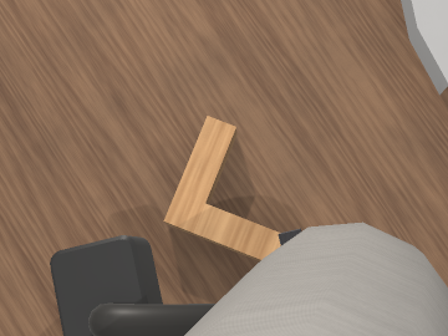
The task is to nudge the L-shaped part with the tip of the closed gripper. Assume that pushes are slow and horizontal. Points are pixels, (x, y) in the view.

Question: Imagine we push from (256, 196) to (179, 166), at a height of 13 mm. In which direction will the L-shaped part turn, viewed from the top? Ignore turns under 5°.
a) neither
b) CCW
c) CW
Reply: b
